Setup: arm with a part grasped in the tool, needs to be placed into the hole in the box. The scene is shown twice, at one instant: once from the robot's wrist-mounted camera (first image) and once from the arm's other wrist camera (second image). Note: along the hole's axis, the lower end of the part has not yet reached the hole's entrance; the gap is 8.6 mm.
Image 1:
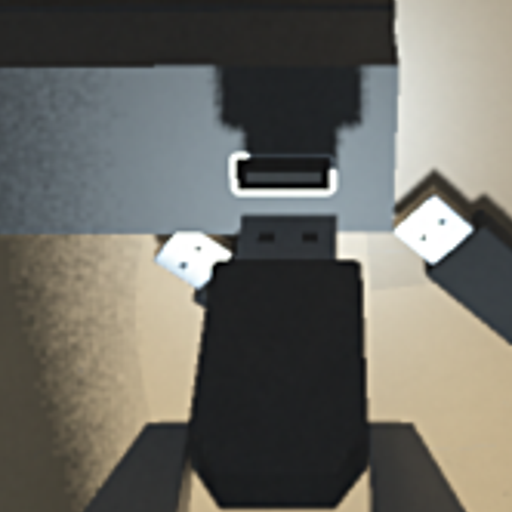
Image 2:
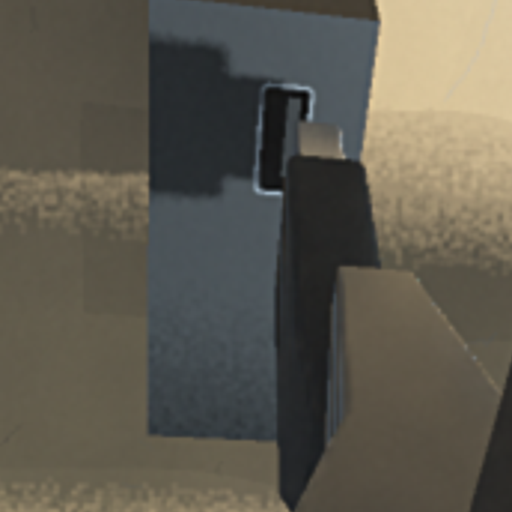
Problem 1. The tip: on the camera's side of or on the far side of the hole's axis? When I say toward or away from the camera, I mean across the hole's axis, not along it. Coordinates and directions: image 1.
Far side
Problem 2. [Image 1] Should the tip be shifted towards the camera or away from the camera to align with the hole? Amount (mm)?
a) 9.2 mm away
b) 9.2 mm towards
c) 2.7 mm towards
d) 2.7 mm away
c
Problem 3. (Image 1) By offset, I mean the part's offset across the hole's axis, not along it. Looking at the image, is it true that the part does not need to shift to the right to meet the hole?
Yes
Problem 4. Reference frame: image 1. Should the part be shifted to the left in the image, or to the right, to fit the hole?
It should be shifted to the left.
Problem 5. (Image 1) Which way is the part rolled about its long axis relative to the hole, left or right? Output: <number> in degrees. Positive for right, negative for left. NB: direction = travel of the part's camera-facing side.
0
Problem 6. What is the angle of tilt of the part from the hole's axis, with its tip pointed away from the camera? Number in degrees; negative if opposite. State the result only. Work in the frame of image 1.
0
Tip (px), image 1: (289,228)
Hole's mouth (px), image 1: (283,174)
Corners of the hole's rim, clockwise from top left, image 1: (233,156), (331,156), (331,190), (235,191)
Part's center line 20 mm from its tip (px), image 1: (285,324)
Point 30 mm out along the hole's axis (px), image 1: (277,312)
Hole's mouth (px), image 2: (283,141)
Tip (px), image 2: (312,174)
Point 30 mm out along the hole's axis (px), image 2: (291,295)
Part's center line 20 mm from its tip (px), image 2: (321,282)
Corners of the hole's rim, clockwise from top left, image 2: (264,85), (311,90), (300,193), (256,190)
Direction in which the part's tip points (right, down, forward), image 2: [-0.10, -0.69, 0.72]
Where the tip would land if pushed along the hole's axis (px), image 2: (308,136)
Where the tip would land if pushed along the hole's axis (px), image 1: (291,192)
